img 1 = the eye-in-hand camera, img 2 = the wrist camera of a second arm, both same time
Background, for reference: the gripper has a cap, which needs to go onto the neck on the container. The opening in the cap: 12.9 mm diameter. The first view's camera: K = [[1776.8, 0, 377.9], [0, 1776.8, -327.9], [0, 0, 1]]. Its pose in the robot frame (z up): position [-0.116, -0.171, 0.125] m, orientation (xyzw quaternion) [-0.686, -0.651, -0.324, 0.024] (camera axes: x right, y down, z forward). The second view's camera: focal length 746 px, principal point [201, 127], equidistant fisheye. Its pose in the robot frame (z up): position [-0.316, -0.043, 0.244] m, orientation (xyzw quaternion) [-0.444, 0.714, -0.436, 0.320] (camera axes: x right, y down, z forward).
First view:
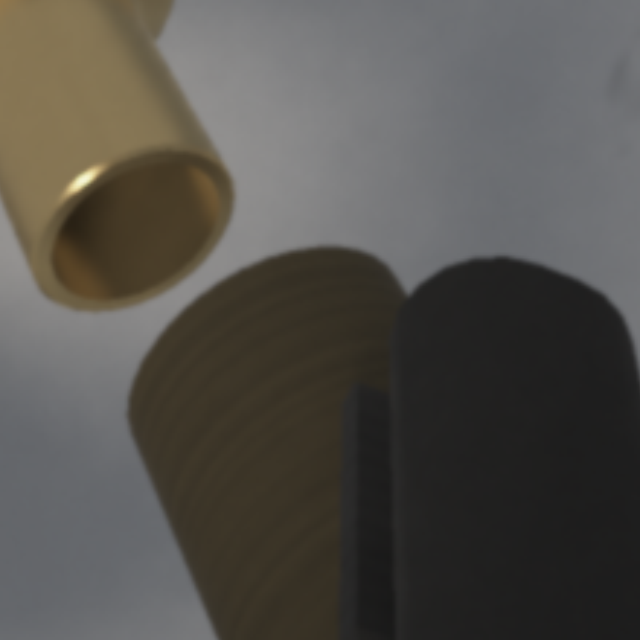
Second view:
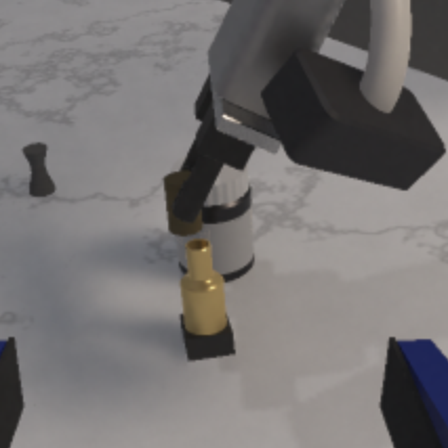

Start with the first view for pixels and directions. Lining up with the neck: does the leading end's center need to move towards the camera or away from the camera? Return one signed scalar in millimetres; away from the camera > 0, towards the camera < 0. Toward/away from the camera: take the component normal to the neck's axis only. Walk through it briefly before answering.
The first view: leading end at [267, 356], neck at [137, 232]
The second view: leading end at [185, 228], neck at [197, 244]
Let g be the gap along the axis, d the offset away from the first view's camera, and s the offset to the right in the first view
s ≈ 3.0 mm
In the first view it looks 8.8 mm out along the axis: 0.77 g + 0.64 d - 0.01 s = 8.8
In the second view it looks -4.8 mm across the axis (right is positive): -0.66 d - 0.75 s = -4.8
Solving: g = 8.3 mm, d = 3.9 mm
So: -3.9

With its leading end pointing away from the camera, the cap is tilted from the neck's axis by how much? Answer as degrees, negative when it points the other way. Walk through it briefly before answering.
If it were straight, the cap would be seen about 55° from end-on
It's seen about 55° from end-on
Its tail end leans 55 - 55 = 0°
So: 0
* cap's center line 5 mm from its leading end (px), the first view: [306, 433]
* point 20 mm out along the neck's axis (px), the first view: [290, 540]
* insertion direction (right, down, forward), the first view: [-0.45, -0.46, 0.76]
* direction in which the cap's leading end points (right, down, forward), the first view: [-0.44, -0.47, 0.76]
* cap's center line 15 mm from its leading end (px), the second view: [182, 198]
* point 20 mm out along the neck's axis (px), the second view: [194, 205]
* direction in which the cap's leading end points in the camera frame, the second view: [0.08, 0.94, 0.33]
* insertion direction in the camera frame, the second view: [0.08, 0.94, 0.34]
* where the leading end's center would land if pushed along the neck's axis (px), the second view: [187, 244]
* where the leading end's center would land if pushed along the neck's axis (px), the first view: [207, 243]
